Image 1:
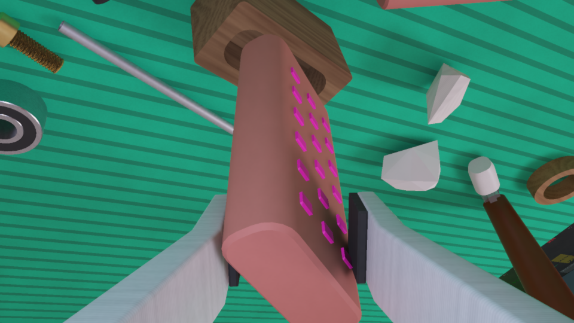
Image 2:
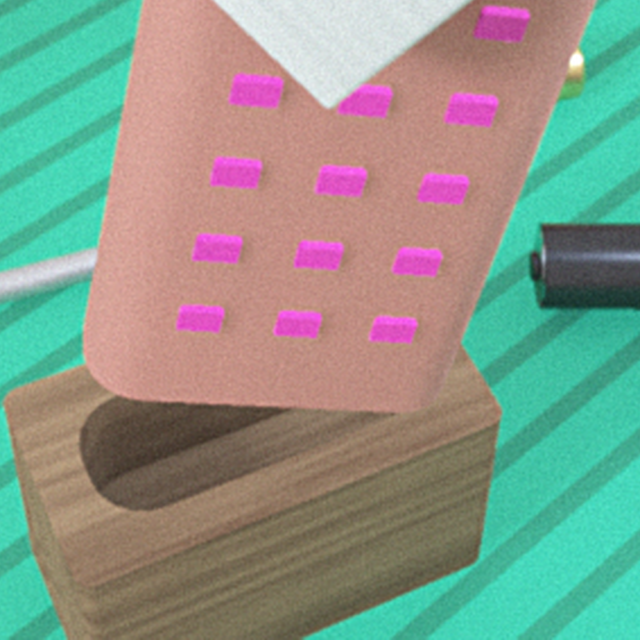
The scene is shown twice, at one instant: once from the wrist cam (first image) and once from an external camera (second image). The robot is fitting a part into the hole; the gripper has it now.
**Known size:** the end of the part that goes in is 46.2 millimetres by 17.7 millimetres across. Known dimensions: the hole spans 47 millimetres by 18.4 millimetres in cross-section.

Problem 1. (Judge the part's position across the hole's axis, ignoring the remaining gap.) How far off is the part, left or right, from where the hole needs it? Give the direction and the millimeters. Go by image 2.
2 mm right
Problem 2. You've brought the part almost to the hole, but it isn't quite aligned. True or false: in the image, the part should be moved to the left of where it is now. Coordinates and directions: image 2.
True
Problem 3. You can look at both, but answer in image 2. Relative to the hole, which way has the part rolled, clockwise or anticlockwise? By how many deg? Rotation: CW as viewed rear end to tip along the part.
20° clockwise
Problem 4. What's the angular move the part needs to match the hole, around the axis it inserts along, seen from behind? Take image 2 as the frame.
20 degrees counterclockwise
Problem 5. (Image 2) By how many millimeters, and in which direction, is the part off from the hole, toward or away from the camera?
2 mm toward the camera
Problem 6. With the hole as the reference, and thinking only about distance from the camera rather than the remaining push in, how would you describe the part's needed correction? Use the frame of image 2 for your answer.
Further from the camera
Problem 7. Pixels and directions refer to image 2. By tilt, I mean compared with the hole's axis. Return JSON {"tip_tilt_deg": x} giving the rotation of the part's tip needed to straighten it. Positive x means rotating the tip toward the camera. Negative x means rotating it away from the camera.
{"tip_tilt_deg": -4}
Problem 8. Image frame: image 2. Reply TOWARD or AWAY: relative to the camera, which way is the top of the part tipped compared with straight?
AWAY
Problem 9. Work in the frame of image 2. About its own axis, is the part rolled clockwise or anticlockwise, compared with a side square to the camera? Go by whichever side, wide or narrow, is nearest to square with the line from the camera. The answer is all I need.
Anticlockwise
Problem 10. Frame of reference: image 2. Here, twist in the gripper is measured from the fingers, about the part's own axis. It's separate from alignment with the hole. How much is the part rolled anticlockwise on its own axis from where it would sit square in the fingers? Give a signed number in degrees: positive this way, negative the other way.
29
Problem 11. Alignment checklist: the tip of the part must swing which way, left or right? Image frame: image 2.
right
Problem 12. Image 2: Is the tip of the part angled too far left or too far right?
Too far left
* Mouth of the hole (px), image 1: (277, 69)
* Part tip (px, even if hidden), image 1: (286, 87)
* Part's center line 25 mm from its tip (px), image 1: (288, 125)
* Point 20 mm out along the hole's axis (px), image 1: (286, 101)
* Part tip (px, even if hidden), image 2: (265, 355)
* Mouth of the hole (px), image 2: (253, 406)
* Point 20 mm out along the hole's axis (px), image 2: (251, 316)
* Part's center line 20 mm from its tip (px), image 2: (296, 249)
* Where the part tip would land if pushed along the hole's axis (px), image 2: (266, 419)
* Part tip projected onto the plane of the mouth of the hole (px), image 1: (280, 64)
